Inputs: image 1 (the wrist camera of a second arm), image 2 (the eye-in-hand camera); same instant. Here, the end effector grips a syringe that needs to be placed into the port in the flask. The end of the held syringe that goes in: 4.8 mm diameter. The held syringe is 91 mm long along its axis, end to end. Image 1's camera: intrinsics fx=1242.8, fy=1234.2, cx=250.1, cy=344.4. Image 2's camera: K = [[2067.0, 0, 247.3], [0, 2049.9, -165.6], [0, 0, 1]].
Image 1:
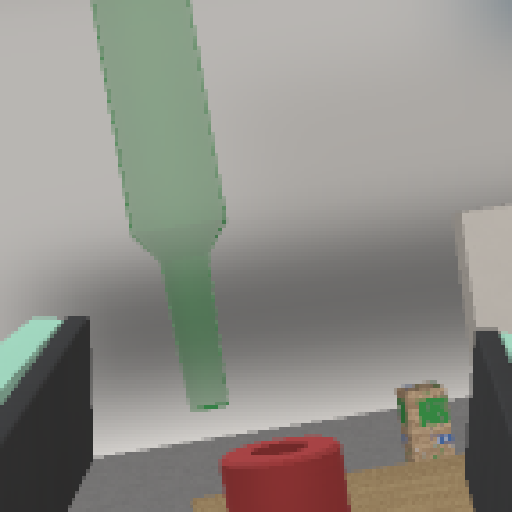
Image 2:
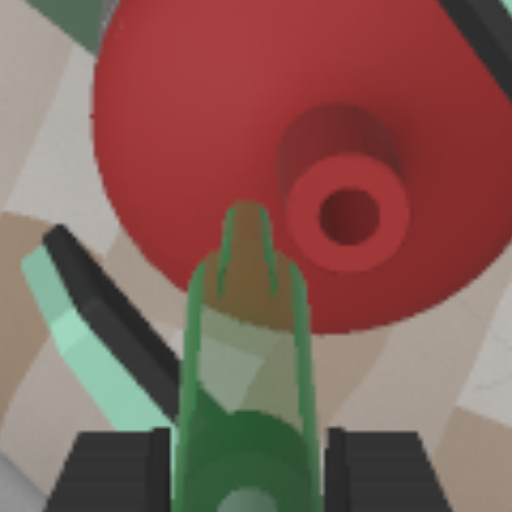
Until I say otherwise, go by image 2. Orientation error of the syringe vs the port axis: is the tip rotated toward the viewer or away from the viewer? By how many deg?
1° away
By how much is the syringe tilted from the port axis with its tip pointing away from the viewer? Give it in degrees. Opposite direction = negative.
+1
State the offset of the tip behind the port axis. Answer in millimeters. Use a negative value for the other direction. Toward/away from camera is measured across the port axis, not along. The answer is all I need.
-3
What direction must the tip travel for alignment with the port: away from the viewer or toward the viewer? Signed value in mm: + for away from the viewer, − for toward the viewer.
+3
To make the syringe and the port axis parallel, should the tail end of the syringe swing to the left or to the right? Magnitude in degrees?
2° right
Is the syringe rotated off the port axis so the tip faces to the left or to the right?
right
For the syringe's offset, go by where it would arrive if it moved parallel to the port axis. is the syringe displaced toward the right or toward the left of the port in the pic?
toward the left
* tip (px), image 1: (209, 407)
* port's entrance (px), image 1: (279, 448)
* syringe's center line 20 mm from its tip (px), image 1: (175, 206)
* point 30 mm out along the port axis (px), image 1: (231, 126)
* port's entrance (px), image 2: (349, 216)
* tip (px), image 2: (247, 221)
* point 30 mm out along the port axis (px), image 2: (383, 357)
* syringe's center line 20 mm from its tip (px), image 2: (247, 309)
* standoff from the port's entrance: 4 mm
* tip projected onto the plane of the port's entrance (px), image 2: (245, 206)
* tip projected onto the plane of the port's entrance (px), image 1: (215, 445)
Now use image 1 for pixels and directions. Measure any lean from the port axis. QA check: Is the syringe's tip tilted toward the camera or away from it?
The tip is tilted 2° toward the camera.
